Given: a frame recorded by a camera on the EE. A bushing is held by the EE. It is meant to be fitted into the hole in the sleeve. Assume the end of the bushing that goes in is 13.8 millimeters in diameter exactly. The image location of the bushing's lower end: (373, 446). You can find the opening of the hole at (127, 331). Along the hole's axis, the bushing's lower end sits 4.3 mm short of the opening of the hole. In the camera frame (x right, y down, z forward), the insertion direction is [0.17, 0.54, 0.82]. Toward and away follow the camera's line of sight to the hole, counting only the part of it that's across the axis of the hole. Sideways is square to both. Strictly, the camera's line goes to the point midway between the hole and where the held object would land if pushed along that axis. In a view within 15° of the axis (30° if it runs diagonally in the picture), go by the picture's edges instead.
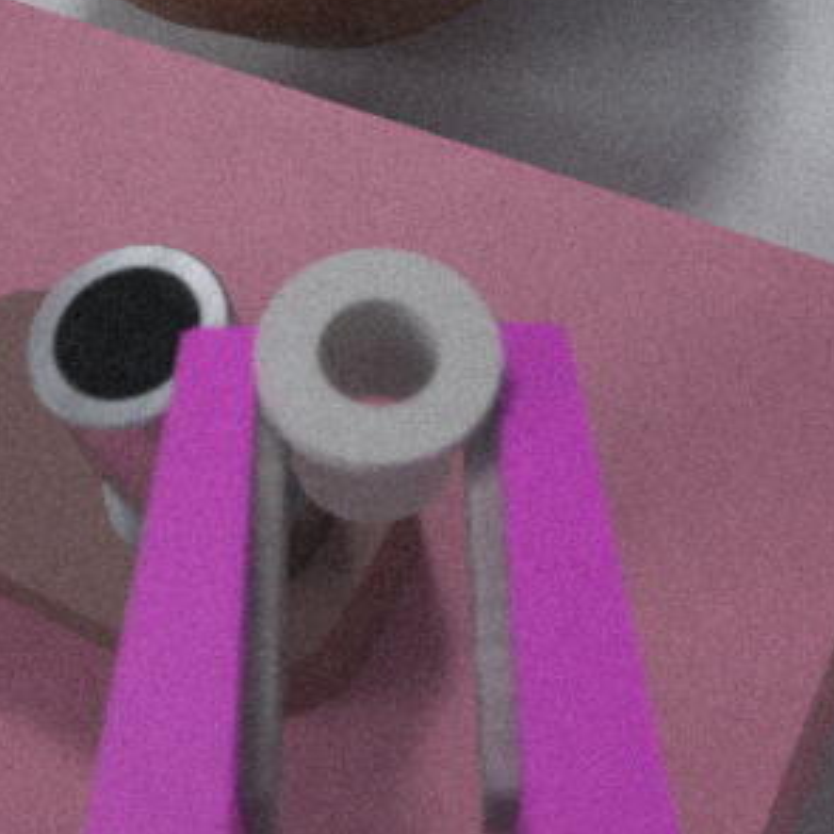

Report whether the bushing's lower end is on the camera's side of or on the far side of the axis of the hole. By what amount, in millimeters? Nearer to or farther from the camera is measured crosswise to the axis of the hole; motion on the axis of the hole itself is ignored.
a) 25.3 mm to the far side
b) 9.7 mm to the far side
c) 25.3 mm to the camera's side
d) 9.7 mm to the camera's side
c
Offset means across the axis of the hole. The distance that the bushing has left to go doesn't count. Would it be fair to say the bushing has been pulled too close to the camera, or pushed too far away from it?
pulled
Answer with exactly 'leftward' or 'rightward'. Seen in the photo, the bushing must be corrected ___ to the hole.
leftward
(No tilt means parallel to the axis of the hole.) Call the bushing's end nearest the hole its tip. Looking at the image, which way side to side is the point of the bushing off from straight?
Left
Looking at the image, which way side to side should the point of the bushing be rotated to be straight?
Right
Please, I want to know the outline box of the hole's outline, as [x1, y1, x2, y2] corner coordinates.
[52, 265, 202, 401]
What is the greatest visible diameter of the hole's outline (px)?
158 px
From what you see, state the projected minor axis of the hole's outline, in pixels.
126 px
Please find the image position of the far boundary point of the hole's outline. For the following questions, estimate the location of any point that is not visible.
(99, 276)
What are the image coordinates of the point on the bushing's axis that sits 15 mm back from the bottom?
(378, 358)
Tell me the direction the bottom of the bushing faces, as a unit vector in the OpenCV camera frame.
[-0.04, 0.55, 0.83]
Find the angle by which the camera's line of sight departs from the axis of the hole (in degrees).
36°
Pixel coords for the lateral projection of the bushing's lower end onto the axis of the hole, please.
(112, 308)
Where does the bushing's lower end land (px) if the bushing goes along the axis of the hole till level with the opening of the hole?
(383, 468)
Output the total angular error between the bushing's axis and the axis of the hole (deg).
12°
